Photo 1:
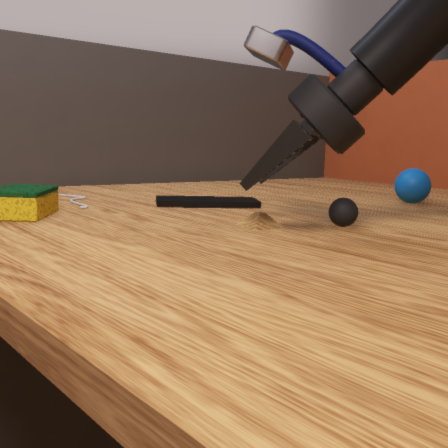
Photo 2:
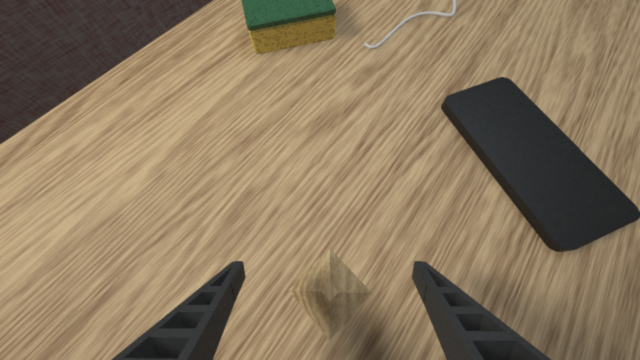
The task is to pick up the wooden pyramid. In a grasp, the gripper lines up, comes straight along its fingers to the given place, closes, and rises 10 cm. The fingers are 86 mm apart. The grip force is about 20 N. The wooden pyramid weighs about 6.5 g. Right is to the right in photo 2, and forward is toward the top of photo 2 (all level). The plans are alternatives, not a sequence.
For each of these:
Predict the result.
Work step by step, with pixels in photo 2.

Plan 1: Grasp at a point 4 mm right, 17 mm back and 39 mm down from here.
Open fingertips: (266, 302) and (403, 302)
Their height above the table: 9 mm
Way in: clear.
The fingers overlap it by 6 mm from their tips.
They meet a corner or a slope.
That's too steep for friction to hold.
Answer: It slips out of the fingers as they lift.

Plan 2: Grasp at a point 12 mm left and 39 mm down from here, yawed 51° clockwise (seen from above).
Open fingertips: (273, 223) and (353, 332)
Their height above the table: 8 mm
Way in: clear.
The fingers overlap it by 7 mm from their tips.
They meet a corner or a slope.
That's too steep for friction to hold.
Answer: It slips out of the fingers as they lift.
